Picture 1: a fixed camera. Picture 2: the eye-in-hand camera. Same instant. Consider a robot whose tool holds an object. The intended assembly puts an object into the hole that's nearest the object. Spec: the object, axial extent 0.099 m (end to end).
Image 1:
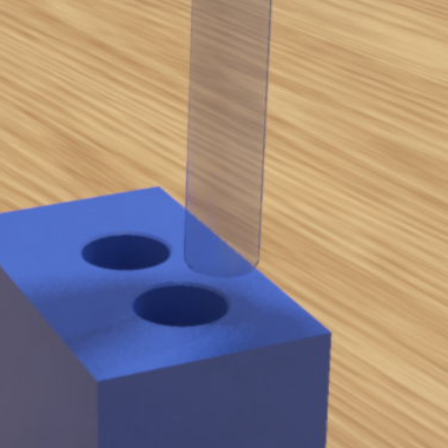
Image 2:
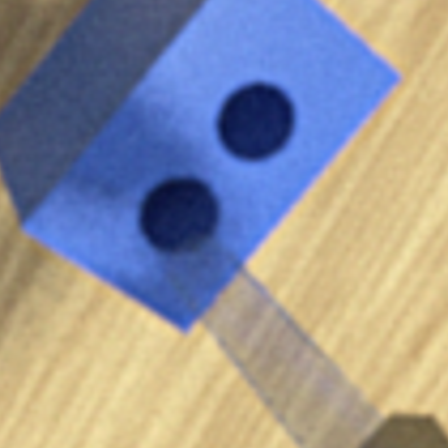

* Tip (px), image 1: (221, 264)
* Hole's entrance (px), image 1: (180, 303)
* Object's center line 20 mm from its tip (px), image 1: (226, 132)
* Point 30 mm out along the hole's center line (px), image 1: (182, 111)
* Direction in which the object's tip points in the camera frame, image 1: [0.00, 0.94, 0.34]
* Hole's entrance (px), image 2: (179, 216)
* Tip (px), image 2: (197, 263)
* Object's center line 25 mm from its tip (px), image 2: (252, 327)
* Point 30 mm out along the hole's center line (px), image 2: (231, 290)
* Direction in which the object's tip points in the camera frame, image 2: [-0.44, -0.39, 0.81]
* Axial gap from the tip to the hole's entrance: 7.0 mm
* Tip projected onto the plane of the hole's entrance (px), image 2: (186, 247)
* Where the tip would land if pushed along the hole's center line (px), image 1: (220, 308)
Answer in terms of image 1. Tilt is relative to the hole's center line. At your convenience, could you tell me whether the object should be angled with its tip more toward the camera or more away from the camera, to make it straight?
Away
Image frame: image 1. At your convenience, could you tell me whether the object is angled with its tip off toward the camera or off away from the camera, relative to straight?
Toward
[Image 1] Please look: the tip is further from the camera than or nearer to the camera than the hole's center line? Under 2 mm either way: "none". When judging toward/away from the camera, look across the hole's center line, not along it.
none
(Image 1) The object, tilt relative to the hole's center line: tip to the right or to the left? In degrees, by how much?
1 degree left
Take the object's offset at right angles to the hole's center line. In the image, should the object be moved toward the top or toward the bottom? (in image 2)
Top
